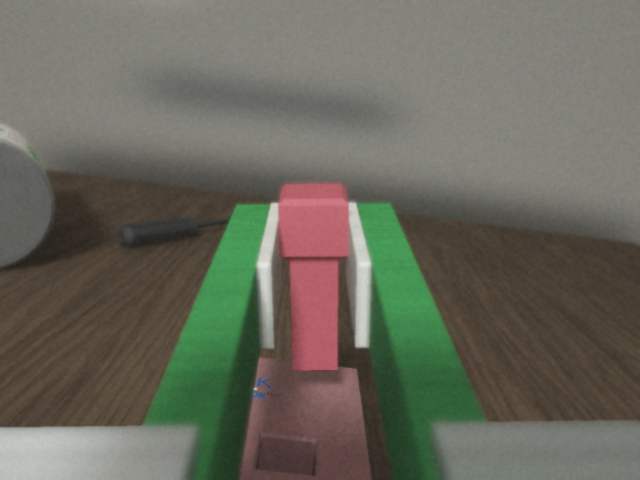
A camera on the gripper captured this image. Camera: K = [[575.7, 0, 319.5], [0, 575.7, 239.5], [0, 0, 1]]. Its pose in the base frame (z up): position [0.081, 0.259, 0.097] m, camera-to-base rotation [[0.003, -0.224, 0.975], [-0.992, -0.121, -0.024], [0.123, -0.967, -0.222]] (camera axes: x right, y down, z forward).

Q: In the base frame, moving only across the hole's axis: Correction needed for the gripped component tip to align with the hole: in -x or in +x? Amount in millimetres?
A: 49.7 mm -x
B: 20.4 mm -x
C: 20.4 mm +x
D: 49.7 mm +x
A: B
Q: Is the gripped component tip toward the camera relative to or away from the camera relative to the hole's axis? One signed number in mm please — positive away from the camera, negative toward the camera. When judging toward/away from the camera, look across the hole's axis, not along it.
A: +20.5
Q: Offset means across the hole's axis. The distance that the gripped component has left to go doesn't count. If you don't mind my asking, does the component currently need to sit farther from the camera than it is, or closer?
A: closer
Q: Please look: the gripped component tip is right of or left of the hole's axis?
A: Right
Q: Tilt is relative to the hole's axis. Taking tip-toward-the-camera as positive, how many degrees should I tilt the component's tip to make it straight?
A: 8 degrees
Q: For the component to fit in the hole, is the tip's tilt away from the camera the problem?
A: Yes
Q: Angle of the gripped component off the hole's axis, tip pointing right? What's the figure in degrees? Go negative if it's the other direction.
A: +7
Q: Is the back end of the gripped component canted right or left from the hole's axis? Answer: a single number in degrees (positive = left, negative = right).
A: +7
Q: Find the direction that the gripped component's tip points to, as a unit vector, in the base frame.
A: [0.13, -0.13, -0.98]
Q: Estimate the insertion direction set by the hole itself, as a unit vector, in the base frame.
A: [0.00, 0.00, -1.00]
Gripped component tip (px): (314, 360)
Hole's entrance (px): (287, 453)
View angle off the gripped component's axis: 58°
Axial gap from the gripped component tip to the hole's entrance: 9.3 mm
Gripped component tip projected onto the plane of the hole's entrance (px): (309, 399)
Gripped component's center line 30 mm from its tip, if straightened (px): (332, 222)
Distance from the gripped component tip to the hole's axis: 20.7 mm
